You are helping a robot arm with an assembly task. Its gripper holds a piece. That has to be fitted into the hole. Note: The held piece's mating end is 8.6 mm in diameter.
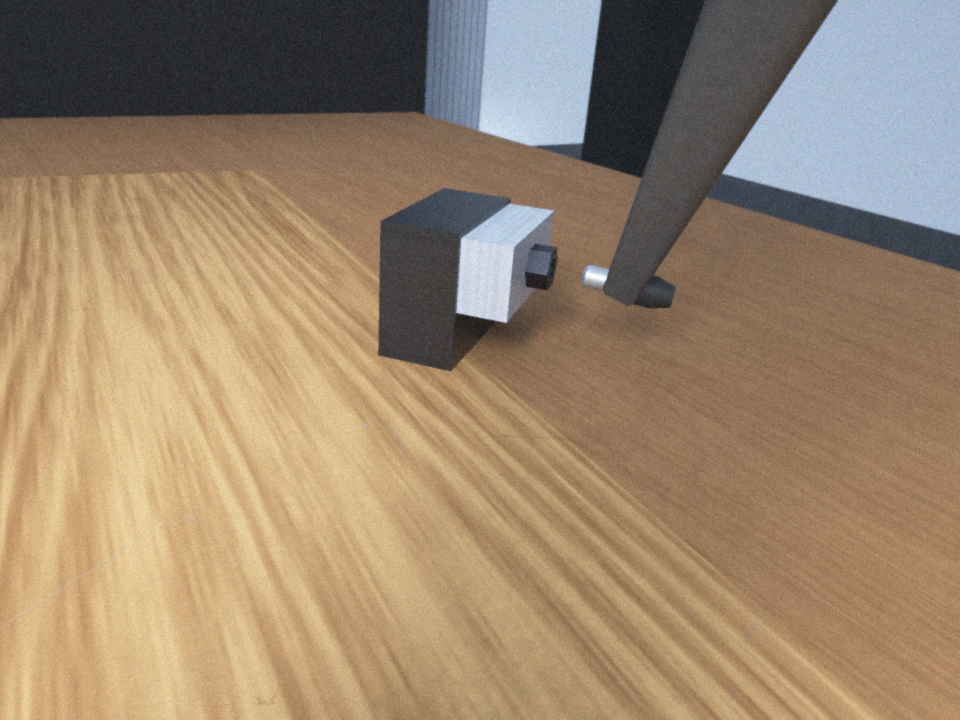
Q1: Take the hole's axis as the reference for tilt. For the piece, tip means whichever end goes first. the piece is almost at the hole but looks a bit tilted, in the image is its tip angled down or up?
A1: its tip is angled up.
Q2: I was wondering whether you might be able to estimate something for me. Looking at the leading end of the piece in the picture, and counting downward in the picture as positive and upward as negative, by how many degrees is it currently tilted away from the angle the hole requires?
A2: -4°
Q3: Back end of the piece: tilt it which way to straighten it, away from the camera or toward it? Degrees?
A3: Toward the camera, 4°
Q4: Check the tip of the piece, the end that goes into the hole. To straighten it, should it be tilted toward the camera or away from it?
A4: Away from it
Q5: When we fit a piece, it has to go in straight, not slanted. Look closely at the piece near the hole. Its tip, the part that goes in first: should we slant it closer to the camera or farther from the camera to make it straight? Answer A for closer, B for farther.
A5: B
